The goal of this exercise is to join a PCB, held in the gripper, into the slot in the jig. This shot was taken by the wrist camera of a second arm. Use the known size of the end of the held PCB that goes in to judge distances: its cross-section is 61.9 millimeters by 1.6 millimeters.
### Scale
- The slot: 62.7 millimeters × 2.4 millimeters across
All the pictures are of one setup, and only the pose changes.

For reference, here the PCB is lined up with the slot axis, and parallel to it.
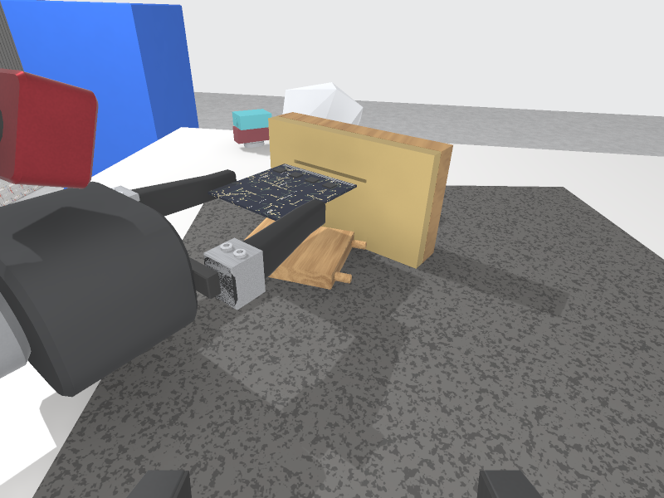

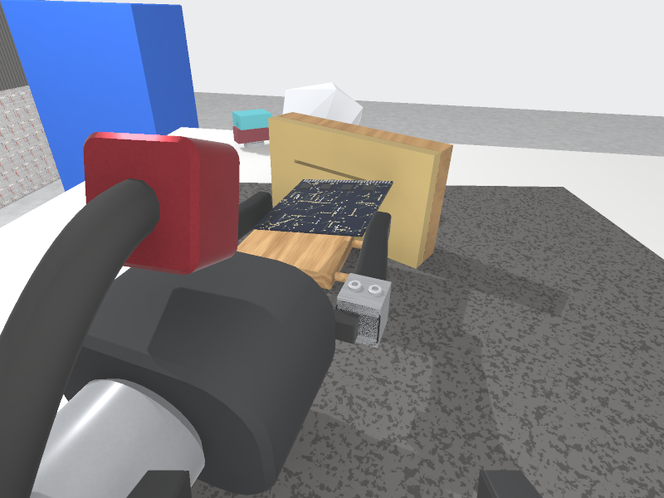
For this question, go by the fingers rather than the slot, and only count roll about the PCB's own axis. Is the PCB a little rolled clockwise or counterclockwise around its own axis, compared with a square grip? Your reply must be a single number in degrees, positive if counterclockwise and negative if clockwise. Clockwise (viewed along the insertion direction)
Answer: +8
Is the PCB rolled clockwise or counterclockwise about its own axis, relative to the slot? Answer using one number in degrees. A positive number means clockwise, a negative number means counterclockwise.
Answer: -8
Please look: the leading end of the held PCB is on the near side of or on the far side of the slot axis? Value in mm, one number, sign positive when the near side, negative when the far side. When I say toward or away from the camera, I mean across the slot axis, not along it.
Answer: +18
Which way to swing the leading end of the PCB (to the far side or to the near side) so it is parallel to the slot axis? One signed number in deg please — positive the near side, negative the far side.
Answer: +12

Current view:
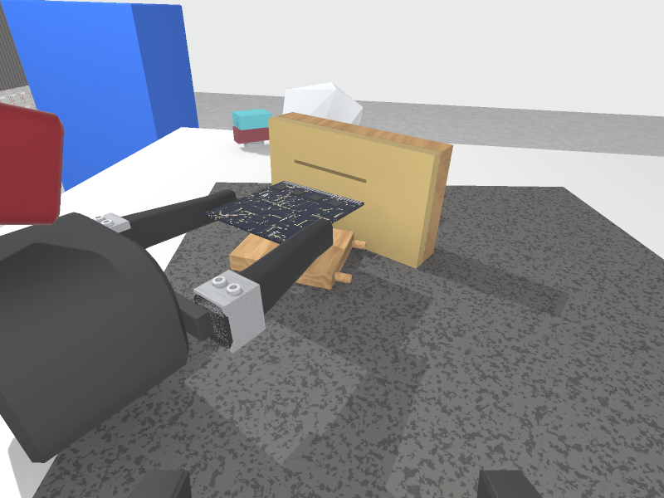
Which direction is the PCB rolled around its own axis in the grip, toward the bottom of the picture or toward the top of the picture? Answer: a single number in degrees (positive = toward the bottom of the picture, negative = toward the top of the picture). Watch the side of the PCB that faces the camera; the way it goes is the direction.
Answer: +2
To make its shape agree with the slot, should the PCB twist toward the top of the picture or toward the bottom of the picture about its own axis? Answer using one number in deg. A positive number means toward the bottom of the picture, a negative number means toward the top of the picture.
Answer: +1
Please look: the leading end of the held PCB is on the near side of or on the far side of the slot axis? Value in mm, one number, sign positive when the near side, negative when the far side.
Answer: +11
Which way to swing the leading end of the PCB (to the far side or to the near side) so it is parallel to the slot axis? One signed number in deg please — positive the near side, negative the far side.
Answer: +2

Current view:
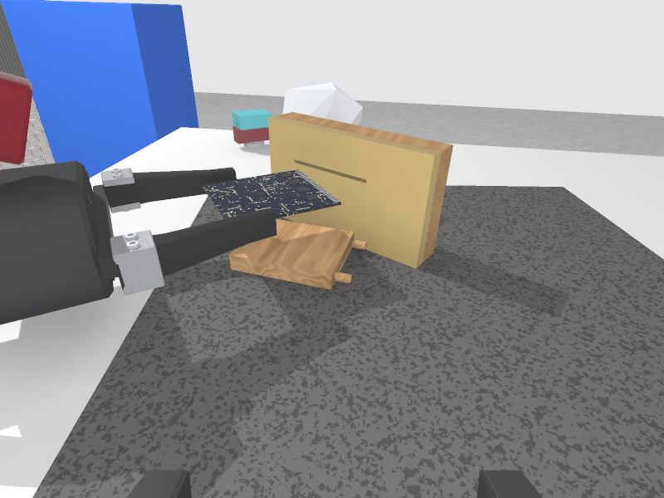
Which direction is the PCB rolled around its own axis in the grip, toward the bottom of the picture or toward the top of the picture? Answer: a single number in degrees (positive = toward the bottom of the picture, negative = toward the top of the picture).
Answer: 0
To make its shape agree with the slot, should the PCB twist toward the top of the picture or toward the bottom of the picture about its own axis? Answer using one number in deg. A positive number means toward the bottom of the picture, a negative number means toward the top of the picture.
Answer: 0
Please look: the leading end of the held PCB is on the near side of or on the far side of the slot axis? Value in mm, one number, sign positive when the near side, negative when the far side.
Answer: +4
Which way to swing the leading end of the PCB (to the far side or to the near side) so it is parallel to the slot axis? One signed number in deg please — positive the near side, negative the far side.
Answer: -22

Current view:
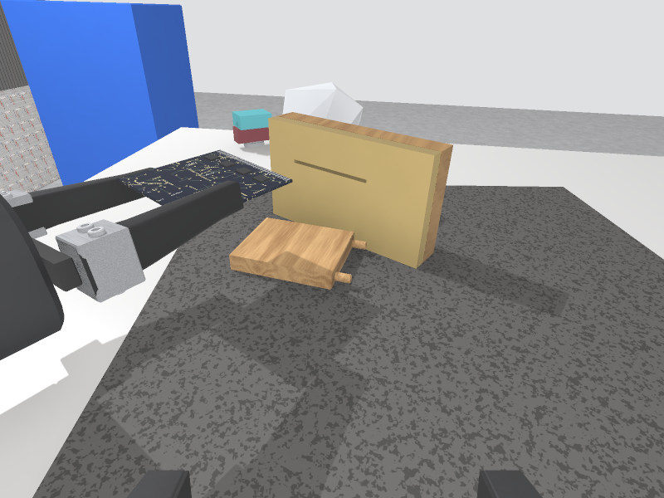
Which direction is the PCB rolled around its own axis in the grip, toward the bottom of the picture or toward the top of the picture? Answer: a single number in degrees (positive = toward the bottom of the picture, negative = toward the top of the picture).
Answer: +12
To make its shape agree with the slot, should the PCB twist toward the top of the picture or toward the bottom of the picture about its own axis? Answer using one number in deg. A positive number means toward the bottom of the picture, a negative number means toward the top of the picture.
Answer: -4
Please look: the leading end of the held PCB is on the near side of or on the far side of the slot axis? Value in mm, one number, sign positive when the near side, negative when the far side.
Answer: -9
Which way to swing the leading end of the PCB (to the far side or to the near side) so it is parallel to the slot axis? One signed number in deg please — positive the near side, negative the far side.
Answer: 0

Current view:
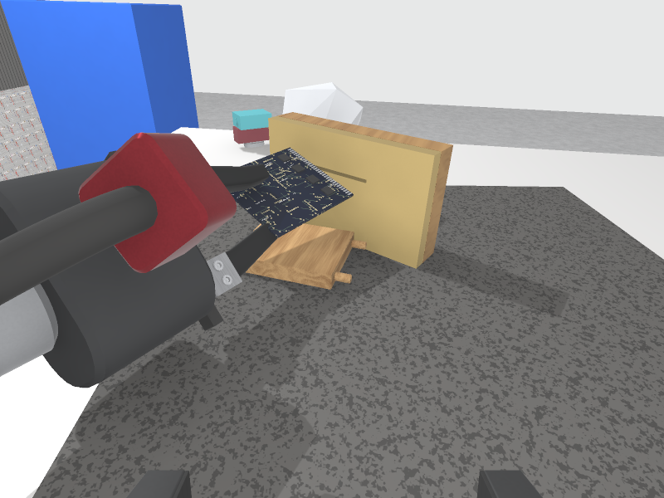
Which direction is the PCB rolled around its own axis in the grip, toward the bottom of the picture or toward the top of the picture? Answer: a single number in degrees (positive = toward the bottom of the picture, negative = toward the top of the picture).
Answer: -31
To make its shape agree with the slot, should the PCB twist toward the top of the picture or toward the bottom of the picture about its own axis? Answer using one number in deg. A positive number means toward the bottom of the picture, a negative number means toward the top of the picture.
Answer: -18
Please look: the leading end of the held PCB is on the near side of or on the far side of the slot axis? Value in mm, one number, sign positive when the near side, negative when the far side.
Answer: -3
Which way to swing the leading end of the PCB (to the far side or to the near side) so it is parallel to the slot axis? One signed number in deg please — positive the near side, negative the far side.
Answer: -6
